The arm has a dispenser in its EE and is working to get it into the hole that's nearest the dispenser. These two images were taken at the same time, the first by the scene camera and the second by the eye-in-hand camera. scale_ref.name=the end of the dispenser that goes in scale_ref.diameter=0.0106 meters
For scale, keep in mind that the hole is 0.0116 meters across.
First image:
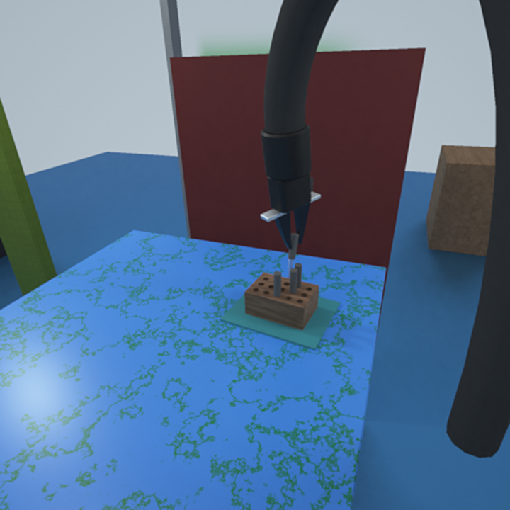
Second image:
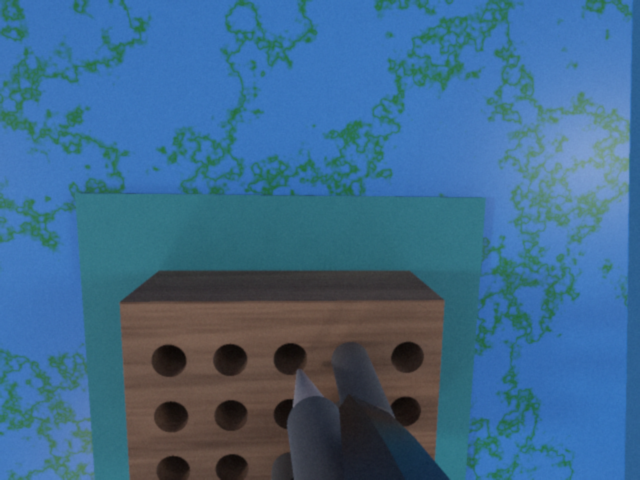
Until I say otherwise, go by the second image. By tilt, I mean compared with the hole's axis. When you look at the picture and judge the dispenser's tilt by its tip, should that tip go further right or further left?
The tip should go further right.
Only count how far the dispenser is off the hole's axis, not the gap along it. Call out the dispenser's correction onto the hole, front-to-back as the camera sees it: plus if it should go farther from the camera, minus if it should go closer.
-2.0 mm
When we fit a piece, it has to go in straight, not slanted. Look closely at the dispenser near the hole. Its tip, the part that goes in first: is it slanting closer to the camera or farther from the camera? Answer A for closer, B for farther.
B
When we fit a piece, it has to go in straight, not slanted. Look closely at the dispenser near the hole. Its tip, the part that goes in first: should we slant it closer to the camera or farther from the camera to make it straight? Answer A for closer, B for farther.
A
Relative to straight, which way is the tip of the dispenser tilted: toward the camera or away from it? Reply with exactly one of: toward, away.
away
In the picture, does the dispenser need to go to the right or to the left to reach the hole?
It needs to go to the left.
